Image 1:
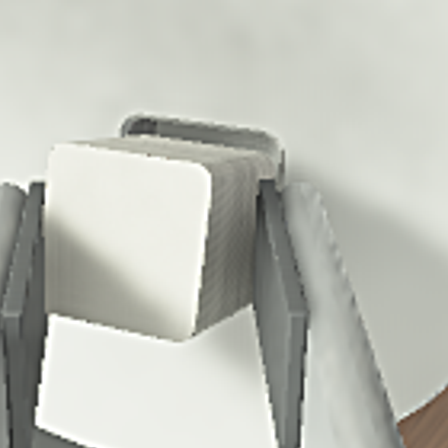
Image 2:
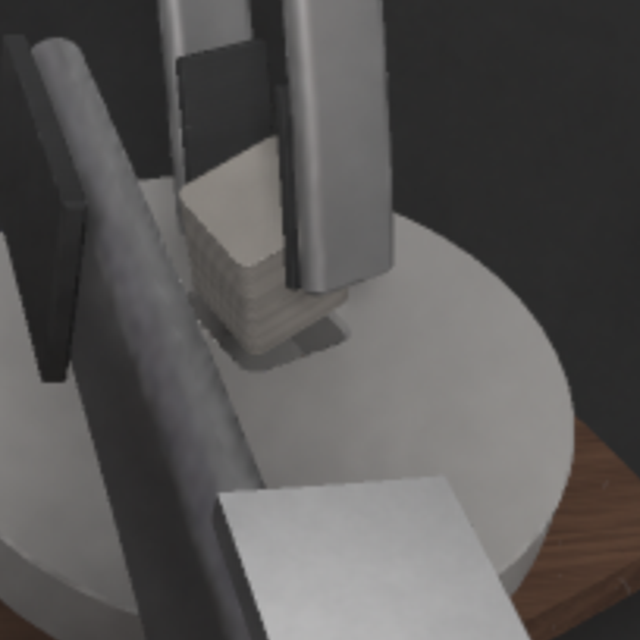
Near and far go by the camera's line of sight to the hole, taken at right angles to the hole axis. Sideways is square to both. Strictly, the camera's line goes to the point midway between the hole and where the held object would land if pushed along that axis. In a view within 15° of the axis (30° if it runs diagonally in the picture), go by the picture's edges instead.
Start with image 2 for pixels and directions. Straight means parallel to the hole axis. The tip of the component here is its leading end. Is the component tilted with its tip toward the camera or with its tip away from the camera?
It's tilted 15.0° with its tip away from the camera.
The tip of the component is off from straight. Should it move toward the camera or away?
toward
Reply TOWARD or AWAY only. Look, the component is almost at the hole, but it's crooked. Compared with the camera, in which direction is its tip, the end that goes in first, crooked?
AWAY
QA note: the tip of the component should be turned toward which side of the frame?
Left
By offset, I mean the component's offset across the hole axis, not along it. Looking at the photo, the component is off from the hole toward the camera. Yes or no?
No
